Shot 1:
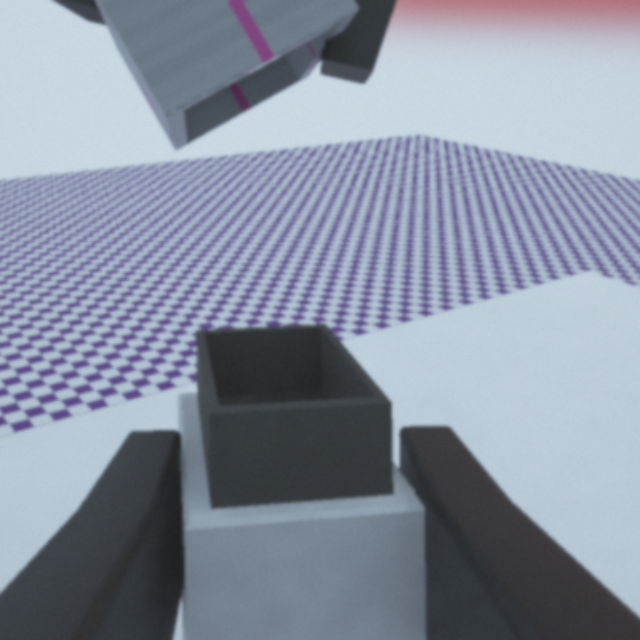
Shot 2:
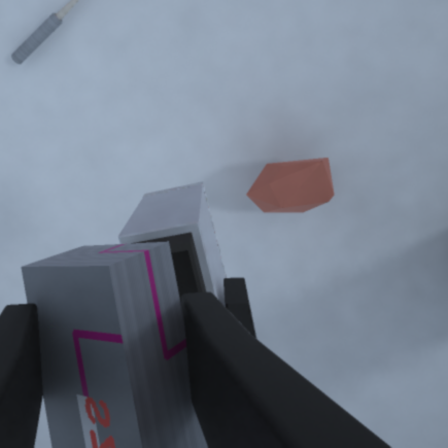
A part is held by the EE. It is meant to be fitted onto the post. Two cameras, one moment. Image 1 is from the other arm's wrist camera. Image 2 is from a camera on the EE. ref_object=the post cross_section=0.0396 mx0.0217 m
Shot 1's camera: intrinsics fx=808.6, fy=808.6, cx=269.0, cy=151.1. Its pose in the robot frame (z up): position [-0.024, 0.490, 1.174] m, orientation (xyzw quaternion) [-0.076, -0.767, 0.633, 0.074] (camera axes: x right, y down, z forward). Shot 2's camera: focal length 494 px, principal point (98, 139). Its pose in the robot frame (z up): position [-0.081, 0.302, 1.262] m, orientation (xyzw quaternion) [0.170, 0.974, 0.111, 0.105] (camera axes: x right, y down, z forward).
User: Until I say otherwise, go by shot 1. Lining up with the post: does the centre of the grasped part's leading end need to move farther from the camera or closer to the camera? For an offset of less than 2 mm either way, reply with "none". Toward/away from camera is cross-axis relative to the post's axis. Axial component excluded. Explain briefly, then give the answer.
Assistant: Shot 1: leading end at (251, 92), post at (278, 360)
Shot 2: leading end at (140, 338), post at (171, 308)
Let g be the gap along the axis, d the offset away from shot 1's camera, and s the offset to the right in shot 1
s ≈ -3.2 mm
In shot 1 it looks 39.2 mm out along the axis: 0.96 g + 0.28 d = 39.2
In shot 2 it looks 8.3 mm out along the axis: 0.42 g - 0.87 d - 0.26 s = 8.3
Solving: g = 38.0 mm, d = 9.8 mm
Answer: Closer
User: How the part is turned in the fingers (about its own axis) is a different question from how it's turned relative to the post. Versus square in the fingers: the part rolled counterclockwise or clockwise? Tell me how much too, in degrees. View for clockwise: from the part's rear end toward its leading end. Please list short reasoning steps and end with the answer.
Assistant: Across its leading end, its midline runs from (171, 137) to (330, 49)
Square in the fingers, that would run from (173, 138) to (331, 46)
So it's rolled about 10° counterclockwise
Answer: 10 deg counterclockwise
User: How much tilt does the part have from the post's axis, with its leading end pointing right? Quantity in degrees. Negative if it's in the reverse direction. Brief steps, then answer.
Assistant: Leading end at (251, 92)
10 mm back along its center line: (219, 35)
If it were straight, that would be at (250, 26)
The difference has a component of 31.9 px left
At about 6.61 px/mm, that's 31.9 / 6.61 = 4.8 mm
Its rear end leans asin(4.8 / 10) = 29° that way, so its leading end points right
Answer: 29
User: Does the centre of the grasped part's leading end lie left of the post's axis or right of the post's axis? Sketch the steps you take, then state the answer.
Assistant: Leading end at (251, 92), post at (278, 360)
Gap along the axis ≈ 38.1 mm
Pushed straight on, it lands at (256, 342)
Its miss has a component of 21.5 px left
Scale that way ≈ 6.82 px/mm
Offset = 21.5 / 6.82 = 3.2 mm
Answer: Left
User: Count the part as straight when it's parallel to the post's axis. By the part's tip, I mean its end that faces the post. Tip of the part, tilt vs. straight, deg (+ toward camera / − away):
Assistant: 4°
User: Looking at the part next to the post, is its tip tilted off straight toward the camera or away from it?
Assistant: Its tip is tilted off toward the camera.
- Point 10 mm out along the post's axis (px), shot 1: (277, 289)
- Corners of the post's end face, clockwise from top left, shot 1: (195, 329), (325, 323), (392, 402), (209, 414)
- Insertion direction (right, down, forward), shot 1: [0.02, 1.00, 0.03]
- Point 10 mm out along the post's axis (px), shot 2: (168, 322)
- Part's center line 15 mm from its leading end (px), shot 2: (98, 363)
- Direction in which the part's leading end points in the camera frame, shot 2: [0.67, -0.07, 0.74]
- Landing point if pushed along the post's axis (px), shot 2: (157, 279)
